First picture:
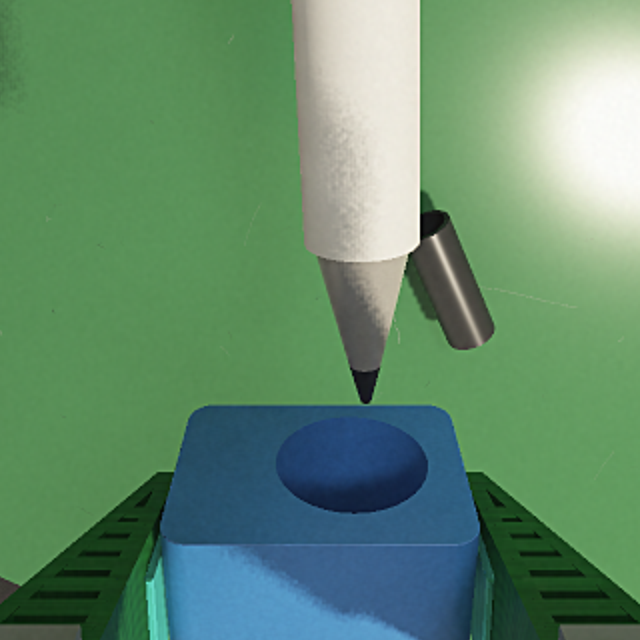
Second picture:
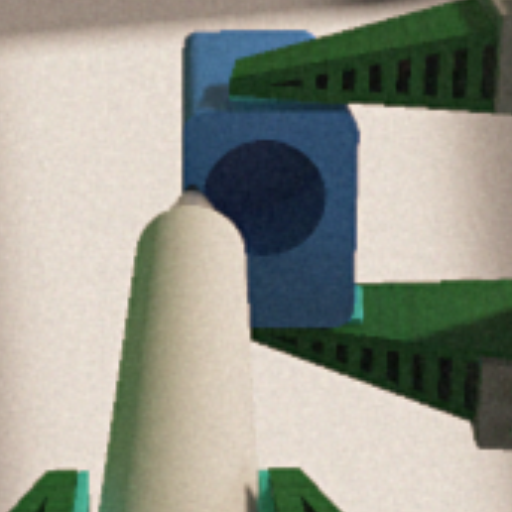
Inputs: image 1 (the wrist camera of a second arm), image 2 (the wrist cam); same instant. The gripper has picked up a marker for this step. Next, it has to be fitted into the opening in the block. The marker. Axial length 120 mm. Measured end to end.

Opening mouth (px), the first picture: (351, 461)
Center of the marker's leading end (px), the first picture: (365, 401)
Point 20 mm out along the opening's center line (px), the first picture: (353, 342)
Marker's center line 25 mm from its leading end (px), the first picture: (362, 258)
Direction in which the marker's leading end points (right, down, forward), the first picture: [0.04, 0.94, 0.35]
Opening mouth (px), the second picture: (264, 198)
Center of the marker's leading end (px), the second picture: (192, 188)
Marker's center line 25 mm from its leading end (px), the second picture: (190, 247)
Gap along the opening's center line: 1.8 mm
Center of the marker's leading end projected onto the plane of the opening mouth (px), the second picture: (192, 184)
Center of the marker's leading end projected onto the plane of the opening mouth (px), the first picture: (365, 410)

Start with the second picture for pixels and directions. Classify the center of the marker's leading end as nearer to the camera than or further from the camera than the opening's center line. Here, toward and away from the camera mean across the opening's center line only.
Nearer

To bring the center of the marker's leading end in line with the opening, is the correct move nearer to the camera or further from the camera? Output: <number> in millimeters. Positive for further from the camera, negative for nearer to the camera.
4.0

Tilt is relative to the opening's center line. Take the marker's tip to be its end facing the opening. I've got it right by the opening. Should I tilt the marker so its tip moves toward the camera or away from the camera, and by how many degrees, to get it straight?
Tip away from the camera, 2°

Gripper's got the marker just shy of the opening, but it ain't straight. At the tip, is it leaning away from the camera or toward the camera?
Toward

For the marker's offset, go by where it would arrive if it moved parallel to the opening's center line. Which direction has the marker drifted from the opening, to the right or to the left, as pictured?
It has drifted to the left.

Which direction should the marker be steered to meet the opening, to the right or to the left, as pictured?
It should be steered to the right.
